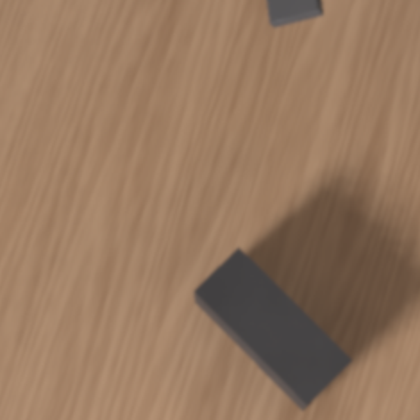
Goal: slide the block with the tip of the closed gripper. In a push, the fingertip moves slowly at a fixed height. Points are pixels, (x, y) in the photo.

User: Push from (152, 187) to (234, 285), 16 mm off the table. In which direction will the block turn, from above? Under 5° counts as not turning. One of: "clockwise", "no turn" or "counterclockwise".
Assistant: no turn
